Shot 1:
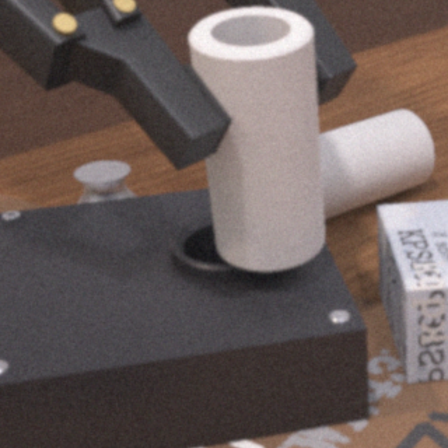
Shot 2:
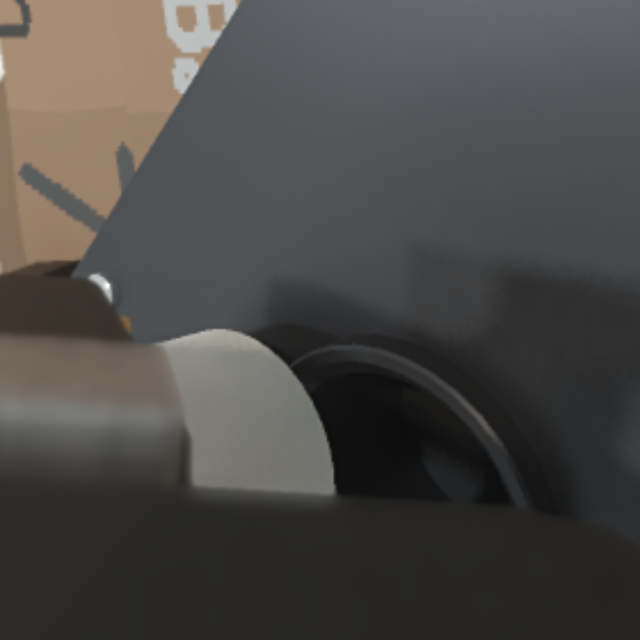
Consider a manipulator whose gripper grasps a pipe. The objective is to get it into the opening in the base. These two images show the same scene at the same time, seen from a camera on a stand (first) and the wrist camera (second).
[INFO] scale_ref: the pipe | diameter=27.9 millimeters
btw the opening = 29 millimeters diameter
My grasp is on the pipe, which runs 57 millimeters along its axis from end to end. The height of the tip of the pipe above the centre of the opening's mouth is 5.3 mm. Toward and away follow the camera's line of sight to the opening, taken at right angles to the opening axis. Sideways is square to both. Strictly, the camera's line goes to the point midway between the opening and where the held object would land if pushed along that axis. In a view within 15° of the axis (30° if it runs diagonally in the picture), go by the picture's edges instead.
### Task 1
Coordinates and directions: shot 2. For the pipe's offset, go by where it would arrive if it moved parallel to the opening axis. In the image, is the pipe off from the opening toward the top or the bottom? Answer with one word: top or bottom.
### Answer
top
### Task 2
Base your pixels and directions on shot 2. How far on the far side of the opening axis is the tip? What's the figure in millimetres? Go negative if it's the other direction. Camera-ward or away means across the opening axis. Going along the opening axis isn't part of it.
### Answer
10
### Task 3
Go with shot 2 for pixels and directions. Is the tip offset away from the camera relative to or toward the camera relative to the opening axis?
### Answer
Away
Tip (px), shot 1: [271, 239]
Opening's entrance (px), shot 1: [236, 236]
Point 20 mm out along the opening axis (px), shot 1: [229, 168]
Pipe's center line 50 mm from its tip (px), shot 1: [253, 58]
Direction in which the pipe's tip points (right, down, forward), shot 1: [0.01, 0.79, 0.61]
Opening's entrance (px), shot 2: [386, 506]
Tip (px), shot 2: [239, 450]
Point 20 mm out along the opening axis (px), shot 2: [270, 583]
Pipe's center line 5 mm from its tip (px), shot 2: [208, 461]
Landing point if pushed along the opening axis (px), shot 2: [268, 434]
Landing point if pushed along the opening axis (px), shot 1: [272, 257]
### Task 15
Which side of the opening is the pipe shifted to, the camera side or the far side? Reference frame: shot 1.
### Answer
The camera side, 14 mm.
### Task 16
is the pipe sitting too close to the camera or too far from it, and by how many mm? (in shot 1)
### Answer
too close to the camera, 14 mm
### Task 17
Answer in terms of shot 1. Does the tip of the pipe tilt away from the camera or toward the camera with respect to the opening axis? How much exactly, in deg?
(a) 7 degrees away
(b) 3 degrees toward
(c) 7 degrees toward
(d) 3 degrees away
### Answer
a
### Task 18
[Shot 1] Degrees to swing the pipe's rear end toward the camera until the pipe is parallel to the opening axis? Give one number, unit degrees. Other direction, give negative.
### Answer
-7
